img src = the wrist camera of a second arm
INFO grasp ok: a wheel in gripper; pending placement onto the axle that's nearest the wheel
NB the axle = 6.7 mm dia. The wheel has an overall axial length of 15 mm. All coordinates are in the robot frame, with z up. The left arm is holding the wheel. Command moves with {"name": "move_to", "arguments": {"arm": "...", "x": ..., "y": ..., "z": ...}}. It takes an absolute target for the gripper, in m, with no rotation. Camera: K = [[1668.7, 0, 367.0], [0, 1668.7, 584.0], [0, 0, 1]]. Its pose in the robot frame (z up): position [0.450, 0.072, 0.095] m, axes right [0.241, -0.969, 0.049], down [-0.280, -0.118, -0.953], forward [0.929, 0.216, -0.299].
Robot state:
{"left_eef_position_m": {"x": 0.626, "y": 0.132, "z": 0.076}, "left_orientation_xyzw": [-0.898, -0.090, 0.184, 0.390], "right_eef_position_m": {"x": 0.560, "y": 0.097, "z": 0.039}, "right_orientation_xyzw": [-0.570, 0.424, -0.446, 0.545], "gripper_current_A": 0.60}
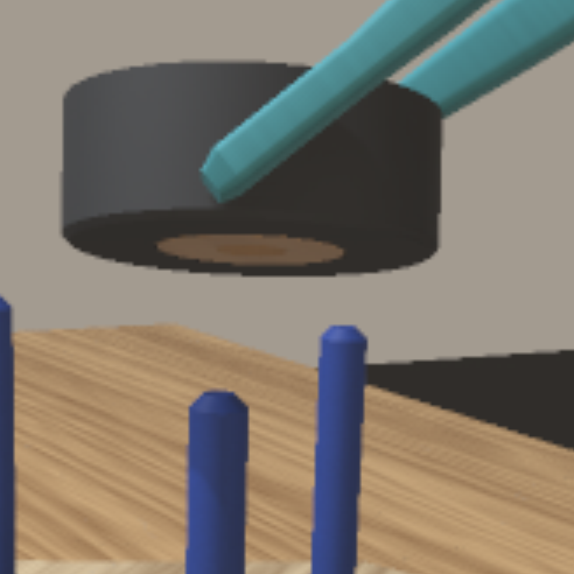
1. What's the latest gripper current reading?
0.60 A
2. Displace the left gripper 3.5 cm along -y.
{"name": "move_to", "arguments": {"arm": "left", "x": 0.626, "y": 0.097, "z": 0.076}}
